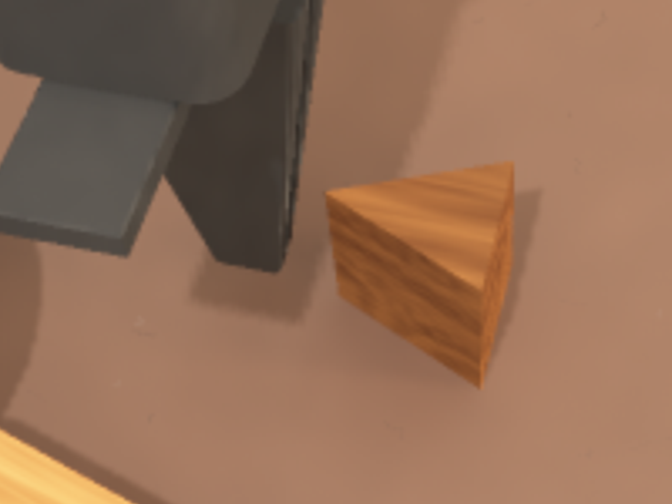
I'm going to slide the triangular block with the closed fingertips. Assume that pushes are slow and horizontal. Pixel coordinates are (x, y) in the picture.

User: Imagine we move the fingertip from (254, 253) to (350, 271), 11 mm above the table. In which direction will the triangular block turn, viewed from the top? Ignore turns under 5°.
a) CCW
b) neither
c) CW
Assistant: b
